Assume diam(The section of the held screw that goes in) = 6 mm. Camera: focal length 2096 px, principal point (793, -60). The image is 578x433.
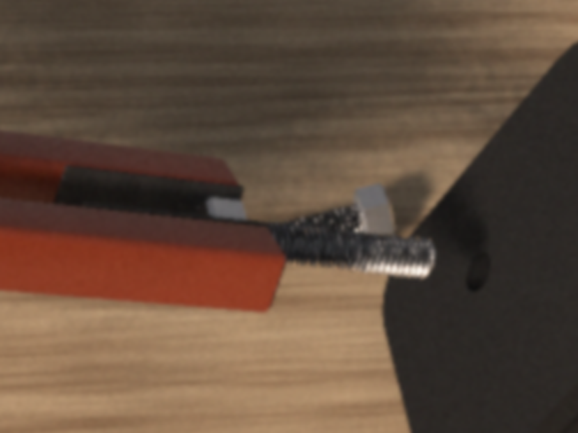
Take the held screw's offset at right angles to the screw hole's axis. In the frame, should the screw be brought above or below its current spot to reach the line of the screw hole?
Above
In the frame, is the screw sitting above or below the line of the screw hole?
Below
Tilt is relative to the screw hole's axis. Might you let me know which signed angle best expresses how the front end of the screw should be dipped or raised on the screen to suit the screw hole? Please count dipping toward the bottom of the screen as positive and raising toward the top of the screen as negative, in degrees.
+11°
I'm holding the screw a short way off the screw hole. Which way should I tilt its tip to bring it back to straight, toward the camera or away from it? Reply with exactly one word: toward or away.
away
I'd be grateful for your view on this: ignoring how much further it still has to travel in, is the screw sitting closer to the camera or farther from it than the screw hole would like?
closer
